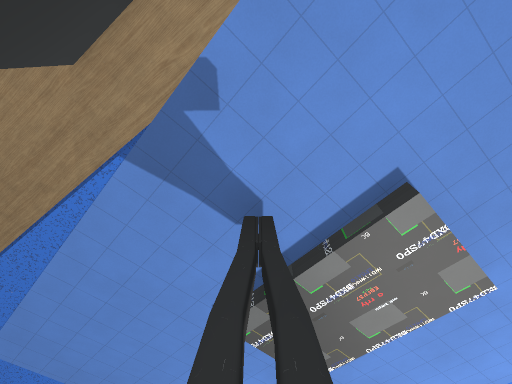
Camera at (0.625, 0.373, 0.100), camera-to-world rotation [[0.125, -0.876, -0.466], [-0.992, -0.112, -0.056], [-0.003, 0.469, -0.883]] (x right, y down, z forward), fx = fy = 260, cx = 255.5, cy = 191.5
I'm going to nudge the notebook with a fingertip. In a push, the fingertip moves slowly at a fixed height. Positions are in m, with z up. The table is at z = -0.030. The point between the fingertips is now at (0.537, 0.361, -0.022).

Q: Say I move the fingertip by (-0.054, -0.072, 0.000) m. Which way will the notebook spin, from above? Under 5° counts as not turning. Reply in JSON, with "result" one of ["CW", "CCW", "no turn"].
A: {"result": "no turn"}

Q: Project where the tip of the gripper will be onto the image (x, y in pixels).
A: (352, 302)

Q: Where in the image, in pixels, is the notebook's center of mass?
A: (349, 301)

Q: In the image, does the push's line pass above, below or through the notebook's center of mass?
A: Through it
